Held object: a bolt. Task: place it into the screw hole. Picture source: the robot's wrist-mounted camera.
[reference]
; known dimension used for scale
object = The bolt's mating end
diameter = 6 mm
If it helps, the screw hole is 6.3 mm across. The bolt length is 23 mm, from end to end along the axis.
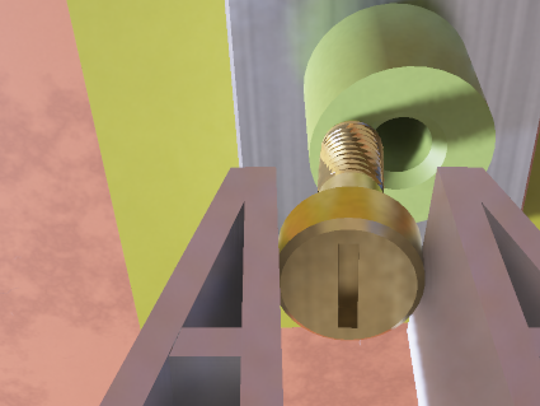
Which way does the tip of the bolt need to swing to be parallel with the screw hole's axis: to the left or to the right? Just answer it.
left
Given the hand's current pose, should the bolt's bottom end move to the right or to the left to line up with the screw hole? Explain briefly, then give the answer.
Tip at [351, 147], screw hole at [401, 152]
Gap along the axis ≈ 0.5 mm
Pushed straight in, it lands at [351, 144]
Its miss has a component of 48.0 px to the left
Scale that way ≈ 10.5 px/mm
Offset = 48.0 / 10.5 = 4.6 mm
So: right
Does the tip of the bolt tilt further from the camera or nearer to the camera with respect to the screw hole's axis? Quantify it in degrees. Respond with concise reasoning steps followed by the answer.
If it were straight, the bolt would be seen about 33° from end-on
It's seen about 27° from end-on
Its rear end leans 33 - 27 = 6° nearer to the camera, so its tip points further from the camera
So: 6 degrees further
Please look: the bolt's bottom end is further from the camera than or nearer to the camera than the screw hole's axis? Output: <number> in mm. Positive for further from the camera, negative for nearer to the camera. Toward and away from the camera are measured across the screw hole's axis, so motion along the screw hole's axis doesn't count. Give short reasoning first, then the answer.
Tip at [351, 147], screw hole at [401, 152]
Gap along the axis ≈ 0.5 mm
Pushed straight in, it lands at [351, 144]
Its miss has a component of 18.5 px nearer to the camera
Scale that way ≈ 8.75 px/mm
Offset = 18.5 / 8.75 = 2.1 mm
So: -2.1
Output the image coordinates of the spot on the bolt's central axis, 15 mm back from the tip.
[349, 232]
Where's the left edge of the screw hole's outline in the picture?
[369, 159]
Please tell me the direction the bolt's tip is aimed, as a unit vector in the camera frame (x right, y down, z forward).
[0.10, -0.62, 0.77]
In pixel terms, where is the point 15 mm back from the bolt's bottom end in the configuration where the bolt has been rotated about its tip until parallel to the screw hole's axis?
[366, 247]
